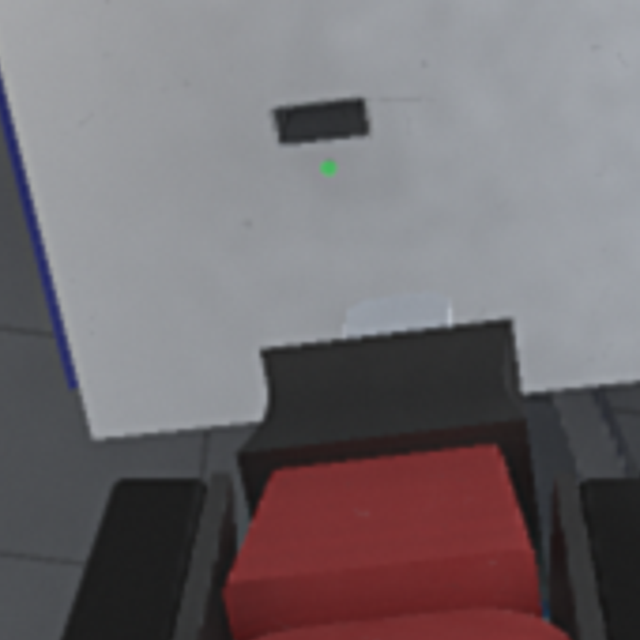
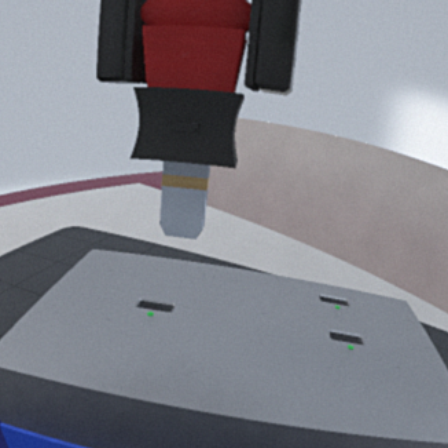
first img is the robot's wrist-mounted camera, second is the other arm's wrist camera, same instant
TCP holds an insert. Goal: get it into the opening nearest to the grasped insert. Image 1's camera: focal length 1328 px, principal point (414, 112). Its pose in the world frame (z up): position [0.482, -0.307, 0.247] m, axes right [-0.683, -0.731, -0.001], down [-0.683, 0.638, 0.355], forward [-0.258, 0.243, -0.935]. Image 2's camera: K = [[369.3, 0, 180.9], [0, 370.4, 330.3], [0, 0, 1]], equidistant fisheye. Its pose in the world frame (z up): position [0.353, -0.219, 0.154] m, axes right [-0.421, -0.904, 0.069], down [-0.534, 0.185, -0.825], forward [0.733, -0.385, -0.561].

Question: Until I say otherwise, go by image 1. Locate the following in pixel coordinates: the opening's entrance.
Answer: (321, 124)
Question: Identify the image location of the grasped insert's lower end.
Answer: (400, 309)
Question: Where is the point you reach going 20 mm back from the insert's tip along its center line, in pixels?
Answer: (398, 413)
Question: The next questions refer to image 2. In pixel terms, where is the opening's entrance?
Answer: (155, 305)
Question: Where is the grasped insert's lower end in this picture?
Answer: (181, 235)
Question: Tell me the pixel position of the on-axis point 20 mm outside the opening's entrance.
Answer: (157, 246)
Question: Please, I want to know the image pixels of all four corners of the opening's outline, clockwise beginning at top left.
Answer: (140, 298), (174, 304), (171, 311), (135, 306)
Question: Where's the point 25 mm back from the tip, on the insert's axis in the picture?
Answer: (189, 136)
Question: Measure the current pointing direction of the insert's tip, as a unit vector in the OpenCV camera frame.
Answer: [-0.07, 0.83, 0.55]
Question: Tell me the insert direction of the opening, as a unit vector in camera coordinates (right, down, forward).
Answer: [-0.07, 0.83, 0.56]
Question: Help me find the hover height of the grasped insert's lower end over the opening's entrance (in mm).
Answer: 28.2 mm
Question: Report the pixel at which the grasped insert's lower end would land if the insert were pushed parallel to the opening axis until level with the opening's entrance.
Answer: (174, 328)
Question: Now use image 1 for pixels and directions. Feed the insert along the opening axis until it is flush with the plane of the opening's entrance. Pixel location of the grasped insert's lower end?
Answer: (403, 199)
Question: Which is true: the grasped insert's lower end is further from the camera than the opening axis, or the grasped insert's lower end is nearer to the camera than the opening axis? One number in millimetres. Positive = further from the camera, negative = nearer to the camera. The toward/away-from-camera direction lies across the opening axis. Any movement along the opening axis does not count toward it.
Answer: 9.1
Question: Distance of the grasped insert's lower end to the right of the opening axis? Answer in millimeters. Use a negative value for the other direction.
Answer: 11.0
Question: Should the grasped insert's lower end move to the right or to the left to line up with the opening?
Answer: left
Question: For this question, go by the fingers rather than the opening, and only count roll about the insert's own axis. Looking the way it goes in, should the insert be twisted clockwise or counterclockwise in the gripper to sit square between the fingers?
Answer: It should be twisted clockwise in the gripper.
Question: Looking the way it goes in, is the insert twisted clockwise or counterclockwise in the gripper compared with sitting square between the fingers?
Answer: It's twisted counterclockwise in the gripper.
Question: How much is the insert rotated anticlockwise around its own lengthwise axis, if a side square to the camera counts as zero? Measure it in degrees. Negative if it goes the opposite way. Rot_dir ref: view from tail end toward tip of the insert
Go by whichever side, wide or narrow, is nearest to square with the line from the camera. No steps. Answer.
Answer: 10
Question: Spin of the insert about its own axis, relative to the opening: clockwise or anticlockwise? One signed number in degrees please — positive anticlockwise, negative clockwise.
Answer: 1
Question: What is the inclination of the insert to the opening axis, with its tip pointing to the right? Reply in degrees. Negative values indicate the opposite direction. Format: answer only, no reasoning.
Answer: 0
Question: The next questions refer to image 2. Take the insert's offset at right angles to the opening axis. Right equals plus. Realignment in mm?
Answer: -6.2 mm
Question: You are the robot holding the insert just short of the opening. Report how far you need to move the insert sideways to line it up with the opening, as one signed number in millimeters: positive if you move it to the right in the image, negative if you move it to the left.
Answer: -6.2 mm
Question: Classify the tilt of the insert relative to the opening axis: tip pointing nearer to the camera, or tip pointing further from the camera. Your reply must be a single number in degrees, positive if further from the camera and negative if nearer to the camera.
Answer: -1
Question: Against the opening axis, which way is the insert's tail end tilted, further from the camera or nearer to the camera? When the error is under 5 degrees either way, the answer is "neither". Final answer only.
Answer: neither
